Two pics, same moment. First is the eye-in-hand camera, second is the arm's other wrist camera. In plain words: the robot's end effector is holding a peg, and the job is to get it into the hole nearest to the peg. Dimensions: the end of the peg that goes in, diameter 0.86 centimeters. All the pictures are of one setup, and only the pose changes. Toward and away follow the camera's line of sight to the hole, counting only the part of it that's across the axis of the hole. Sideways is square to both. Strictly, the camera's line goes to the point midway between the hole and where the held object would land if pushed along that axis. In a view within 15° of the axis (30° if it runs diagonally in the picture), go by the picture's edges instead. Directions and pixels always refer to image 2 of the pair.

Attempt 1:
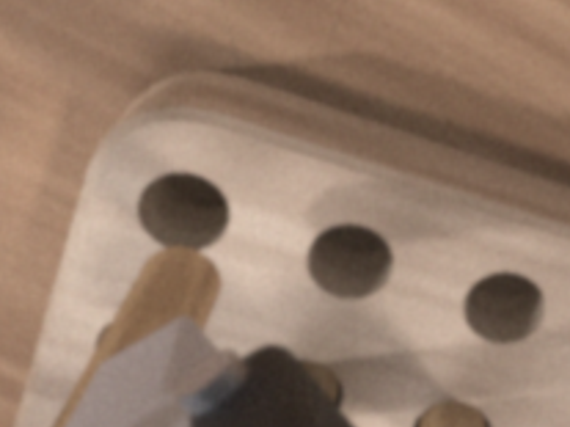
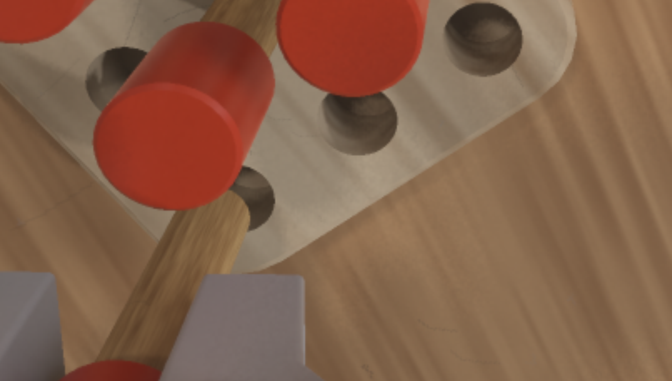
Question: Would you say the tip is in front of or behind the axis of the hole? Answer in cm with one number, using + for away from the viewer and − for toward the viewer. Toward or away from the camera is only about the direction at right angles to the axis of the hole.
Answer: -0.34

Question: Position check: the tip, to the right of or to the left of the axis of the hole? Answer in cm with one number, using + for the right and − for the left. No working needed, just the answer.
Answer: -0.14

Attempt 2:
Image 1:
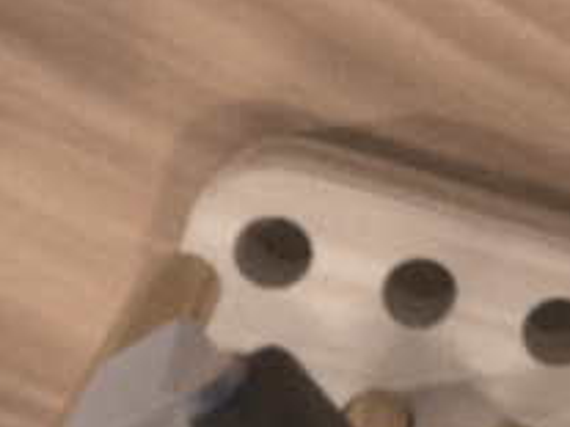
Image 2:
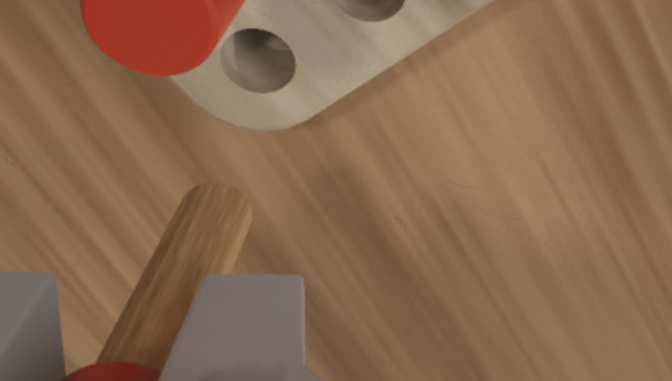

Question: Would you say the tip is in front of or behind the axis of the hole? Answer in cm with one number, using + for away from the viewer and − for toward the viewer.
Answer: 0.54

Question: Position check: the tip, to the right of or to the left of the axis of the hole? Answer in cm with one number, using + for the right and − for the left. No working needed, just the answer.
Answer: 0.44

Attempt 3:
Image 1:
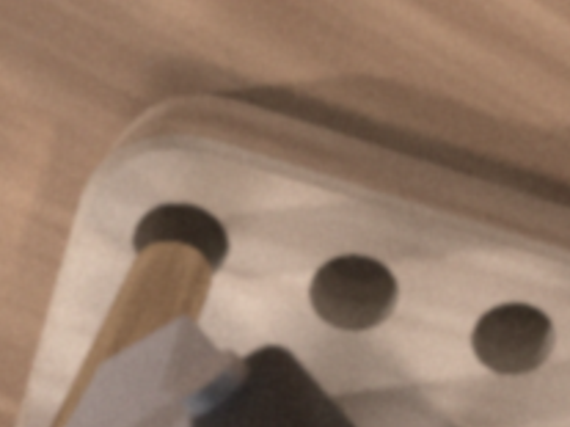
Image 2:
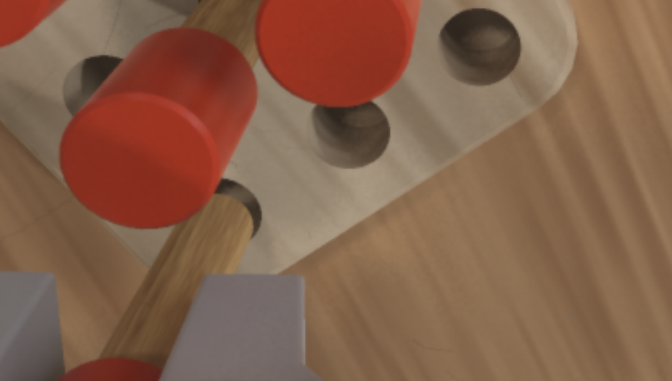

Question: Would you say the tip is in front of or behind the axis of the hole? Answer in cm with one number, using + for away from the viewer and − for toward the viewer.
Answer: -0.15

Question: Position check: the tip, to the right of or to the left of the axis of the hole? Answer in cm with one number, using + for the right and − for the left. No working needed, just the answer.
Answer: 0.03
